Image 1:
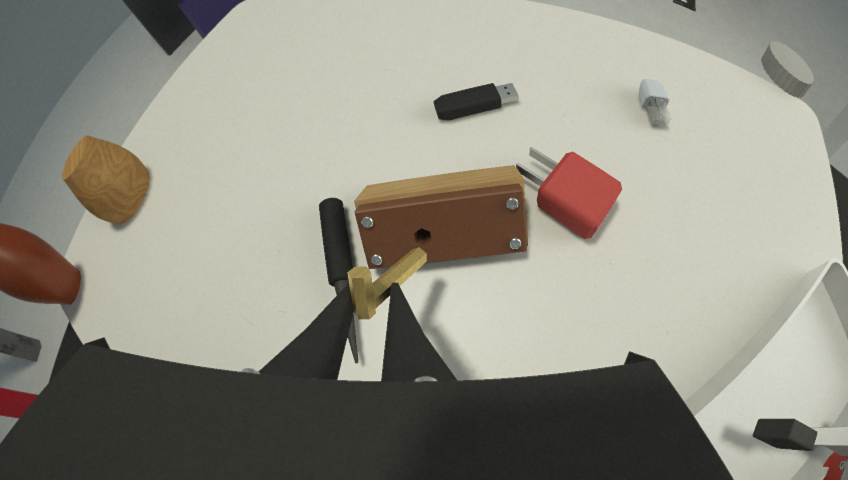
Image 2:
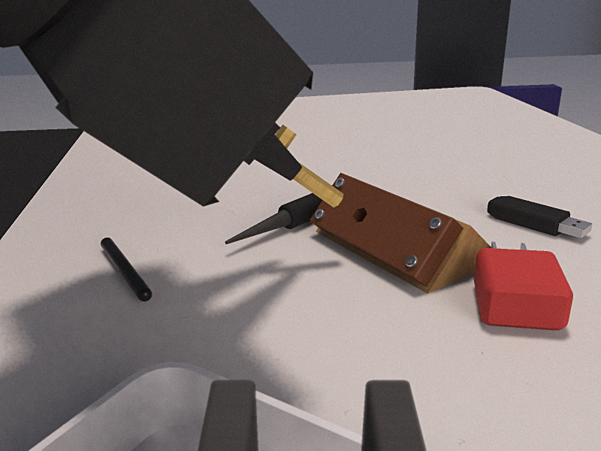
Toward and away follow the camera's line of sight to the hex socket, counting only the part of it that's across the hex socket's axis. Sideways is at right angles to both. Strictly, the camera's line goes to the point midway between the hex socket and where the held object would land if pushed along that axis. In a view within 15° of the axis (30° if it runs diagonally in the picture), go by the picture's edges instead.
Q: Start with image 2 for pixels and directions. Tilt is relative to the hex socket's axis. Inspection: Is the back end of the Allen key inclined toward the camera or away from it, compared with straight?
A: The back end is inclined 25° away from the camera.
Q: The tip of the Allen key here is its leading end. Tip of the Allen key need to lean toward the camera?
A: No
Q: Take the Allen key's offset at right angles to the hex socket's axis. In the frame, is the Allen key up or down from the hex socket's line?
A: It's down from the line in the frame.
